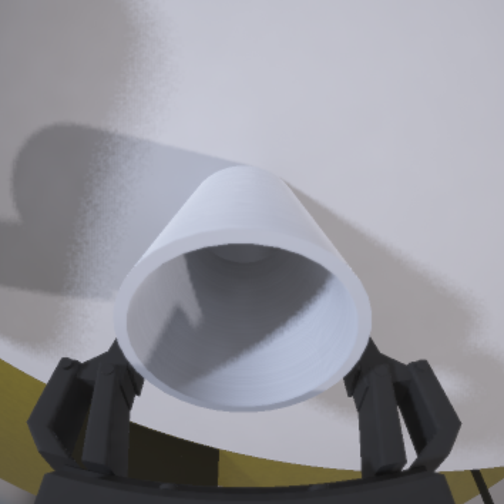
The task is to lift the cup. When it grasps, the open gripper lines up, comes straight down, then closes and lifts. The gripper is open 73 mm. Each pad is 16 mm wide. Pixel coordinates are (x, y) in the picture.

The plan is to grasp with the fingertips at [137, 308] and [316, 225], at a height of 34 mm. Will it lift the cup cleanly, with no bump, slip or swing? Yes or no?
No
